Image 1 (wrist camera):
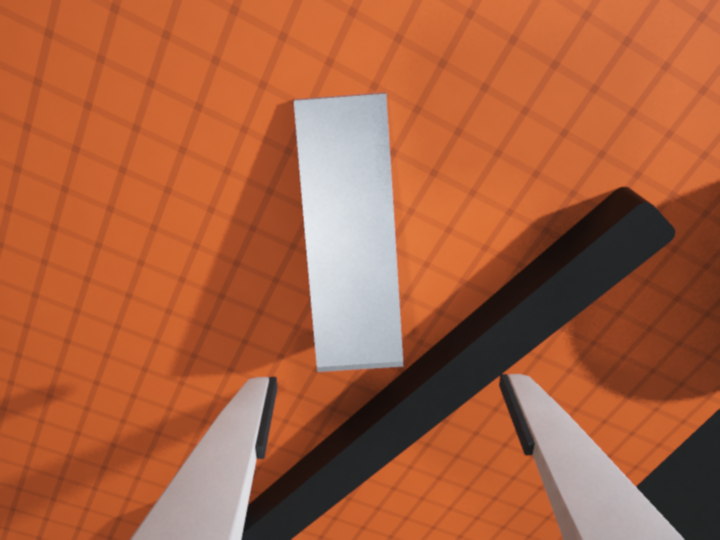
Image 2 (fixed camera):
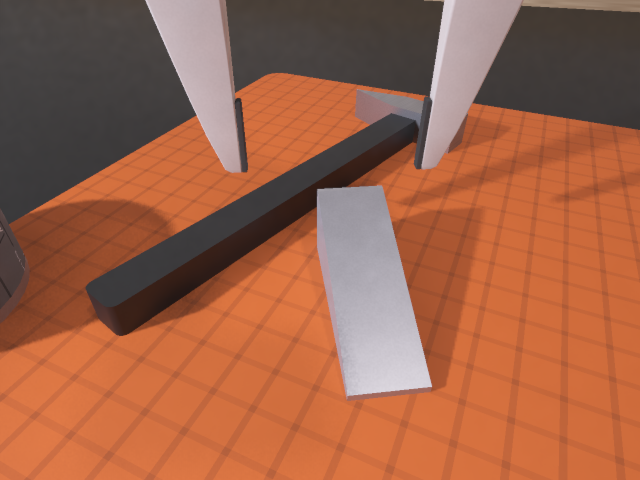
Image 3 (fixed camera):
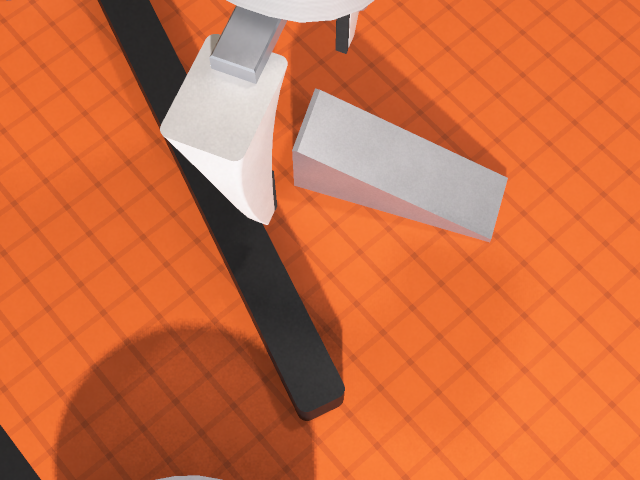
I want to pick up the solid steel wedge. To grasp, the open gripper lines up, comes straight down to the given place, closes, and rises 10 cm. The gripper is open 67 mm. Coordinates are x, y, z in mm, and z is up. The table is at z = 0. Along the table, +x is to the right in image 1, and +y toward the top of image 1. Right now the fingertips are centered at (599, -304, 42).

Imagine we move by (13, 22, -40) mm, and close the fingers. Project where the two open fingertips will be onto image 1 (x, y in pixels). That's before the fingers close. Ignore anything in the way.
(323, 256) and (515, 254)

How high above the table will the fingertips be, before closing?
3 mm

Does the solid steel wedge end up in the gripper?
No

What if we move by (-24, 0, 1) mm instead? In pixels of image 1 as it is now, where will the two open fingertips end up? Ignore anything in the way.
(195, 384) and (419, 381)

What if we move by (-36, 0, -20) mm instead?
(175, 344) and (376, 342)
